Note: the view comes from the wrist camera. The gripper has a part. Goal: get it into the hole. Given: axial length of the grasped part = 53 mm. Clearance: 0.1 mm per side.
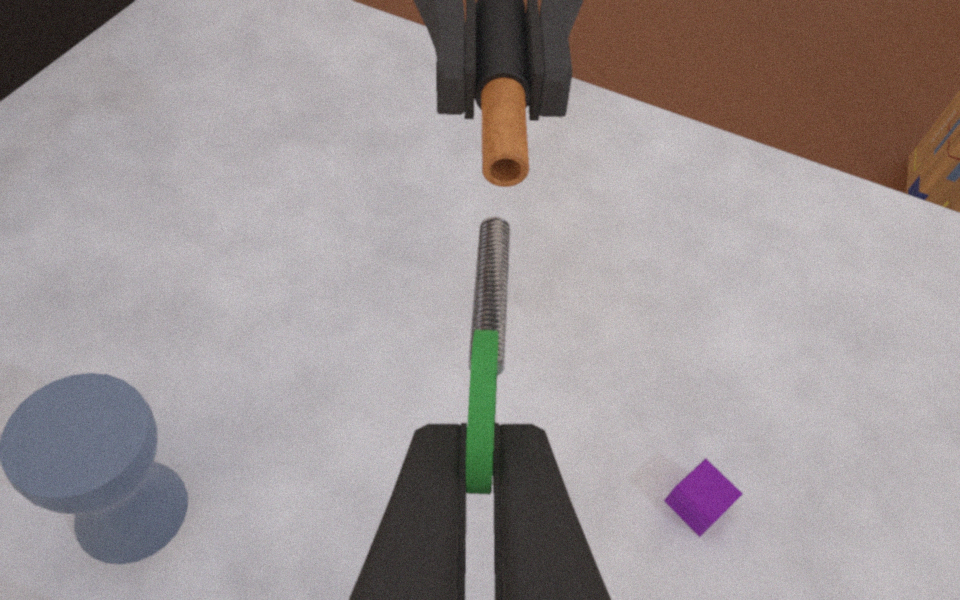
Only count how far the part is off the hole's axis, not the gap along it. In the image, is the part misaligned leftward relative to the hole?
Yes
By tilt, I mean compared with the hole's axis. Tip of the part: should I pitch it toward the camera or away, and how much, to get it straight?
Toward, 4.0°
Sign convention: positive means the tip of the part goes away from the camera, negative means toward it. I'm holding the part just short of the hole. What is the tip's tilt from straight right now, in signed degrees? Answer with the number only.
4.0
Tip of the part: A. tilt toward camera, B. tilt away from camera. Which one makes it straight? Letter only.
A
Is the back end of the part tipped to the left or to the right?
left
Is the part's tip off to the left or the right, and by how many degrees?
The right, 3.2°
